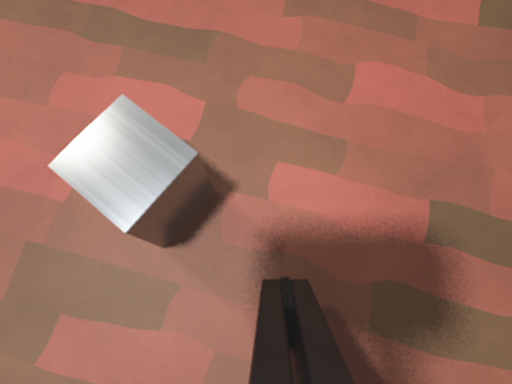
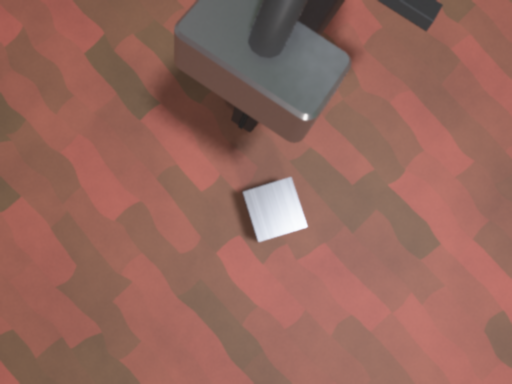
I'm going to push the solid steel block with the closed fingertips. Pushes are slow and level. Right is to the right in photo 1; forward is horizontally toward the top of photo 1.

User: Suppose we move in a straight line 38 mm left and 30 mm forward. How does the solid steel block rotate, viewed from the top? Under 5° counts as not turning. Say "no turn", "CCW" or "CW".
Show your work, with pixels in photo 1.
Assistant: The push goes from [283, 296] to [174, 206].
In photo 1, it goes mostly left.
The center of mass is at [145, 180]. Projected to the push's height, it's at [152, 187].
The push's line passes through the center of mass.
Pushing left, through the center of mass, slides it with almost no turn.
Answer: no turn

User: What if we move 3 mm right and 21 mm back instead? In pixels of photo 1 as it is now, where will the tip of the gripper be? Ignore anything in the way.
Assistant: [295, 366]
